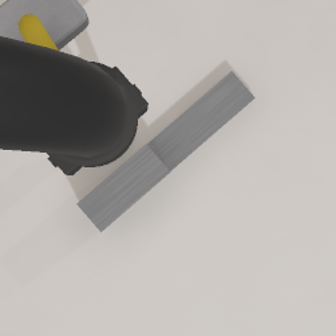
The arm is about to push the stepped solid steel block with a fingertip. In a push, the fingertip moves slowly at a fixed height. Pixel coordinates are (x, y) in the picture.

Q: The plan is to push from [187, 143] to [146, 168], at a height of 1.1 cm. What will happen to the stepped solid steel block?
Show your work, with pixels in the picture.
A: In the picture, it goes mostly left.
The center of mass is at [142, 171].
The push's line passes through the center of mass.
Pushing left, through the center of mass, slides it with almost no turn.
Answer: It slides along with almost no turn.
